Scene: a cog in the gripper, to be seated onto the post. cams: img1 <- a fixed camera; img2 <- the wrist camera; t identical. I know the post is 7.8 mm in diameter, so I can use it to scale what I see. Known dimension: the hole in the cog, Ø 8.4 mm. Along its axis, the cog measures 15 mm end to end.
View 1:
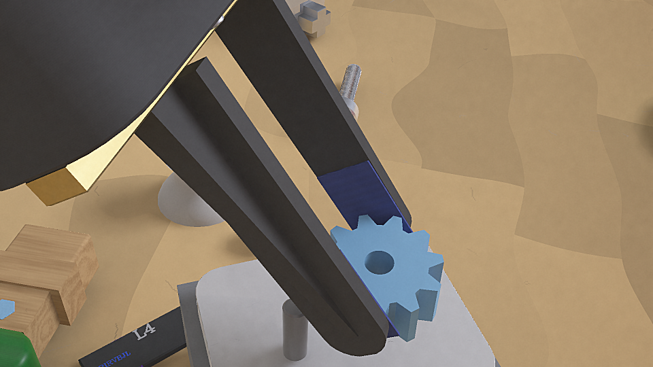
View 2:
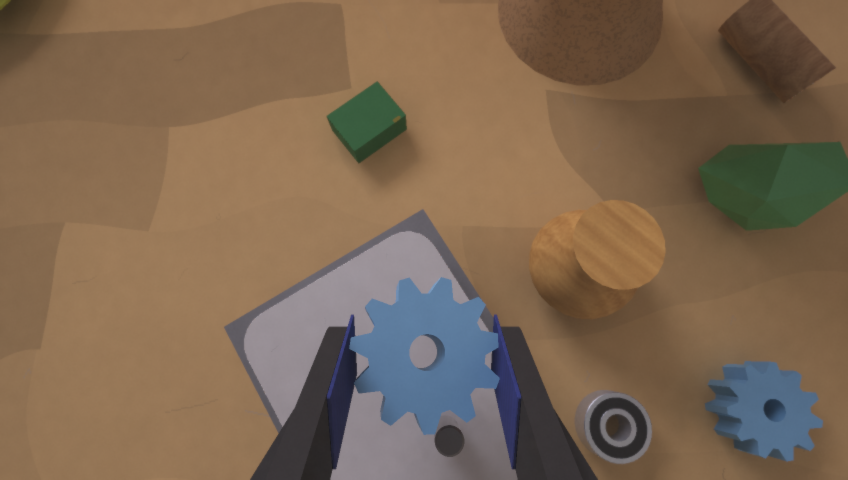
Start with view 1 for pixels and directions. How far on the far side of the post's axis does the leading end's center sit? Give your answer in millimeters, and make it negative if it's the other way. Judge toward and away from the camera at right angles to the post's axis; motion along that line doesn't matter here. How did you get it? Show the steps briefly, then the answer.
Leading end at (376, 293), post at (295, 306)
Gap along the axis ≈ 4.5 mm
Pushed straight on, it lands at (375, 303)
Its miss has a component of 8.9 px further from the camera
Scale that way ≈ 2.64 px/mm
Offset = 8.9 / 2.64 = 3.4 mm
=> 3.4
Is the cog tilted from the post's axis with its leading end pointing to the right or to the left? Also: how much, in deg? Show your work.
Leading end at (376, 293)
10 mm back along its center line: (378, 273)
If it were straight, that would be at (379, 270)
The difference has a component of 1.4 px to the left
At about 3.53 px/mm, that's 1.4 / 3.53 = 0.4 mm
Its tail end leans asin(0.4 / 10) = 2° that way, so its leading end points to the right
=> 2° right
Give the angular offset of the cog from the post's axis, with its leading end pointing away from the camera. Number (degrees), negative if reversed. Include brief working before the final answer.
If it were straight, the cog would be seen about 41° from end-on
It's seen about 35° from end-on
Its tail end leans 41 - 35 = 6° nearer to the camera, so its leading end points further from the camera
=> 6
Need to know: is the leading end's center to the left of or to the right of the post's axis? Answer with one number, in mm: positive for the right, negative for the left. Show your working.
Leading end at (376, 293), post at (295, 306)
Gap along the axis ≈ 4.5 mm
Pushed straight on, it lands at (375, 303)
Its miss has a component of 79.8 px to the right
Scale that way ≈ 3.37 px/mm
Offset = 79.8 / 3.37 = 23.7 mm
=> 23.7
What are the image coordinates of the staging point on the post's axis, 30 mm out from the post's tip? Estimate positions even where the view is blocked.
(296, 234)
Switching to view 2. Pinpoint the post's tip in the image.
(449, 441)
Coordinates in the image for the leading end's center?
(421, 351)
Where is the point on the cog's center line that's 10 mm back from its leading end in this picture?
(425, 352)
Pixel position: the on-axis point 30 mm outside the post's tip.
(457, 467)
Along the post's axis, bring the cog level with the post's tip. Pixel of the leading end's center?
(421, 351)
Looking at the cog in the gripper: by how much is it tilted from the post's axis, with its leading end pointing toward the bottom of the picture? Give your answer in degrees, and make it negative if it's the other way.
-1
